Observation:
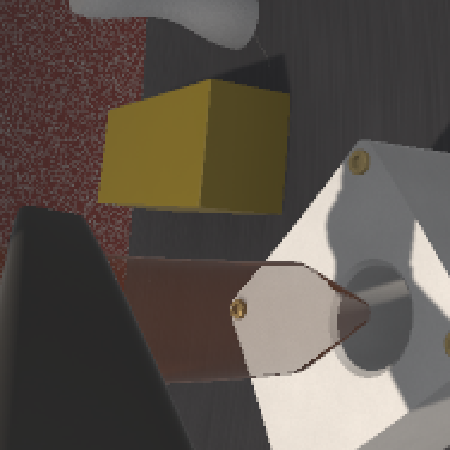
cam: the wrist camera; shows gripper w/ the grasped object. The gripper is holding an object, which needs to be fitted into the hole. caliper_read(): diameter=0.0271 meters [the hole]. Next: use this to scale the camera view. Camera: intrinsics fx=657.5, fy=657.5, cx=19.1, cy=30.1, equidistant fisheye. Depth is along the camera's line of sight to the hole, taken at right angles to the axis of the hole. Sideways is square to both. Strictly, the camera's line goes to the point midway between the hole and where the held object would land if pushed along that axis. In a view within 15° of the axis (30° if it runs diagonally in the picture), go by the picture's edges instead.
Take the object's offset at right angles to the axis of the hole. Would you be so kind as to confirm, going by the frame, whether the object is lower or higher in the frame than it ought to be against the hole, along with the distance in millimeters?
Higher, 1 mm
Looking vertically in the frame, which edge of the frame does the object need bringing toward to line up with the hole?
The bottom edge
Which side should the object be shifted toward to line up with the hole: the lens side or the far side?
the lens side
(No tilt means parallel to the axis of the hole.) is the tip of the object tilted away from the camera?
yes
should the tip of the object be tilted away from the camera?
no
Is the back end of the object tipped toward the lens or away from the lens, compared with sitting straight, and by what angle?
Toward the lens, 2°
